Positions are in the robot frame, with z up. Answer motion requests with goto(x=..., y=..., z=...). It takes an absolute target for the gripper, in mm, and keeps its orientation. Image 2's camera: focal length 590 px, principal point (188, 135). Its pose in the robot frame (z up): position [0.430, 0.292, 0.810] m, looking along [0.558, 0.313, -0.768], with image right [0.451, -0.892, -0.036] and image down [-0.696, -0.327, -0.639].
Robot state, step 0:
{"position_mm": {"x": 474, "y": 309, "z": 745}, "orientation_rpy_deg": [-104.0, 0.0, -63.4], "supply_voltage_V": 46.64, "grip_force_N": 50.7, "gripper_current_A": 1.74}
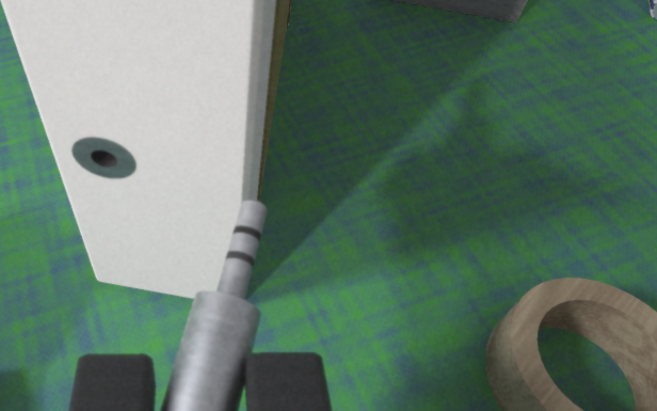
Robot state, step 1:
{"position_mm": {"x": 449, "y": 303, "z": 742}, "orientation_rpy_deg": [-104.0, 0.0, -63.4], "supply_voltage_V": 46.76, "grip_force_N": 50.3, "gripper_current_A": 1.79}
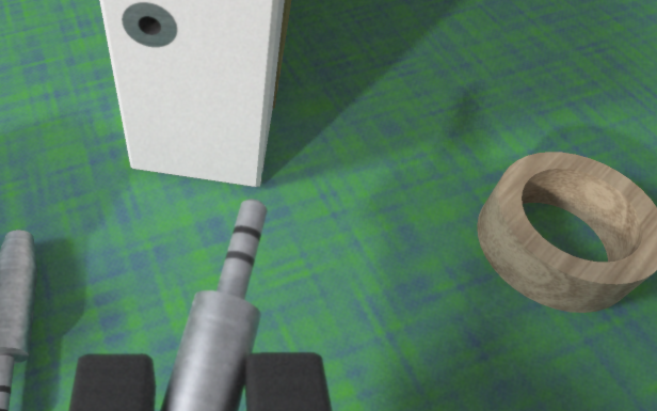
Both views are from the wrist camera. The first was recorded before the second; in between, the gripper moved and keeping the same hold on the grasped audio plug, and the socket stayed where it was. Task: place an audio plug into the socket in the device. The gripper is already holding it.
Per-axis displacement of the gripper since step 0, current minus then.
{"x": -25, "y": -6, "z": -3}
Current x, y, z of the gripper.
{"x": 449, "y": 303, "z": 742}
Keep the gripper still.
goto(x=449, y=303, z=742)
